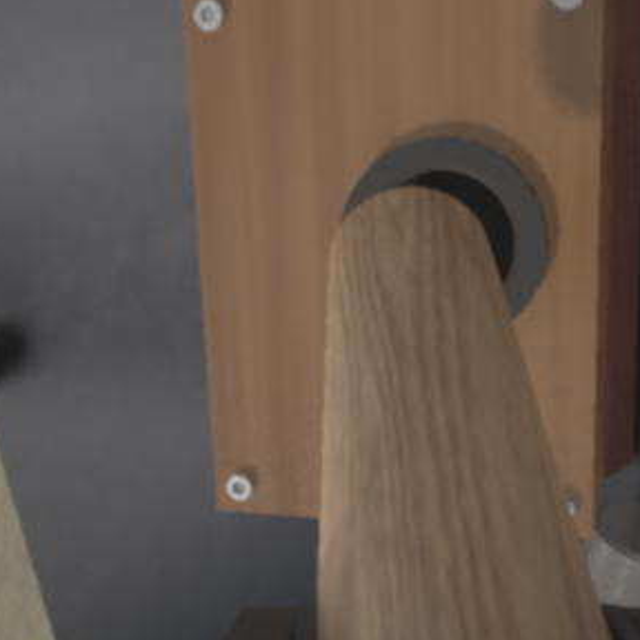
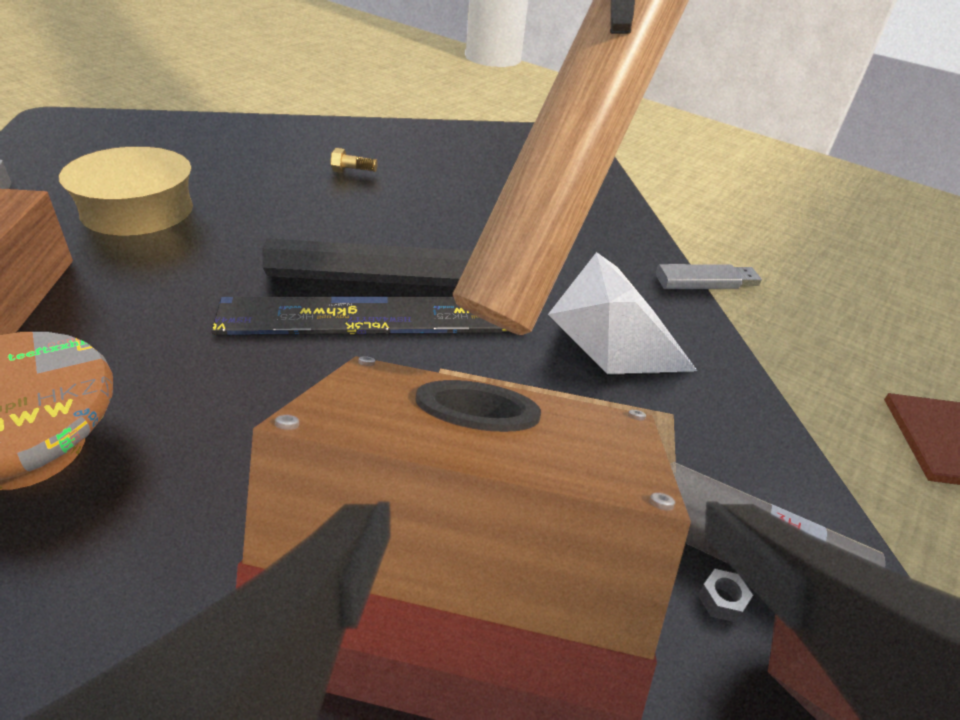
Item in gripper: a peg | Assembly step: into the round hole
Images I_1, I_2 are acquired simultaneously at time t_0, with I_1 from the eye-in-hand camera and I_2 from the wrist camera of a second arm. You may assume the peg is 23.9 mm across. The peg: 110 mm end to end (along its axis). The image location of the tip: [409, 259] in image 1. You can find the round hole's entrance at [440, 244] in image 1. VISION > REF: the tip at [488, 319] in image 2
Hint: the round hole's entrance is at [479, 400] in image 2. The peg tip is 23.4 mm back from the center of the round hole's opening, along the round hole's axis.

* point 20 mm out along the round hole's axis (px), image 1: [413, 263]
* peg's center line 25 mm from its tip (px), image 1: [418, 334]
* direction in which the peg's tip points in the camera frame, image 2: [-0.43, 0.90, 0.00]
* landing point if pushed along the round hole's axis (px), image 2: [475, 399]
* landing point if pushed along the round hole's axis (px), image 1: [440, 238]
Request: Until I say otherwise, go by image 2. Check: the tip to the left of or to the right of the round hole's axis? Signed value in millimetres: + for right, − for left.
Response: -1
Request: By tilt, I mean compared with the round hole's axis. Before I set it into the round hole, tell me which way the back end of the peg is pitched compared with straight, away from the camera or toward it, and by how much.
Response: Away from the camera by 14.6°
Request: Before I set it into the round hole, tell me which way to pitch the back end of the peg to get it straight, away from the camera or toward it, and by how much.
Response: Toward the camera by 14.6°
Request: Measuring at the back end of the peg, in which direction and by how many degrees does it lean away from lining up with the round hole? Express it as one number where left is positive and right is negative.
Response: -15.7°
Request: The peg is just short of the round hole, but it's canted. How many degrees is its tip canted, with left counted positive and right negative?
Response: +15.7°
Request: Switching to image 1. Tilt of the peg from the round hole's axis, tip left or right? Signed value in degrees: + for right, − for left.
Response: -16.0
